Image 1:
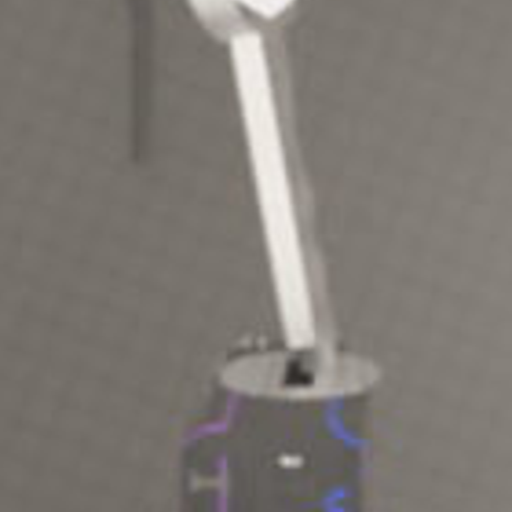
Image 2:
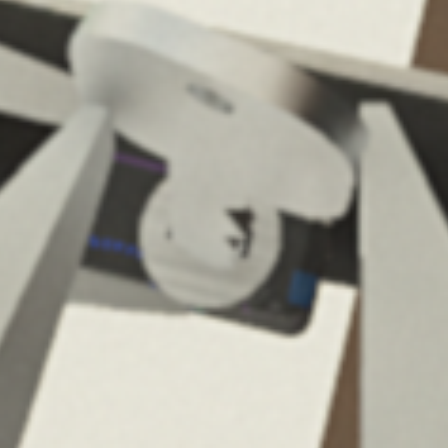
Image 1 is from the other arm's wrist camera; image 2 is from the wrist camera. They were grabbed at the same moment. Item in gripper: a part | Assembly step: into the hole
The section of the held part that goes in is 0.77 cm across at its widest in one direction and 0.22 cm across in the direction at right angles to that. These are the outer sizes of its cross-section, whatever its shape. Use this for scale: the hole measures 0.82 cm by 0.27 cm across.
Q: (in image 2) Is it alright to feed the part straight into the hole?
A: No. Swing the part's back end 3.3° left and 9.8° down in the image, pivoting on its tip. Roll it 10.4° counterclockwise, as seen from its back end. Move the part 1.7 mm up in the image. Then push it straight in.

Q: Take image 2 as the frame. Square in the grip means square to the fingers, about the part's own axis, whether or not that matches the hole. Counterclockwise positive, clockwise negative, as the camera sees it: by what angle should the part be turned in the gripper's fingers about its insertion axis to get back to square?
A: 23.3°
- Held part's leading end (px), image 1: (319, 367)
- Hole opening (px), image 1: (300, 373)
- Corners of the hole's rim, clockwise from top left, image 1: (287, 359), (318, 359), (313, 388), (280, 388)
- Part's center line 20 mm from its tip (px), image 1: (277, 138)
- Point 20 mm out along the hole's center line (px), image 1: (299, 140)
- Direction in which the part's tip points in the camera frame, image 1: [0.17, 0.98, 0.14]
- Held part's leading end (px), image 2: (211, 252)
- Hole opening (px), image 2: (210, 234)
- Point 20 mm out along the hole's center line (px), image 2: (198, 211)
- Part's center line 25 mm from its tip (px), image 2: (215, 174)
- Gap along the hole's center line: 0.4 mm
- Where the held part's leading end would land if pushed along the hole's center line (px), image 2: (211, 252)
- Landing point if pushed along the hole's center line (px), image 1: (319, 371)
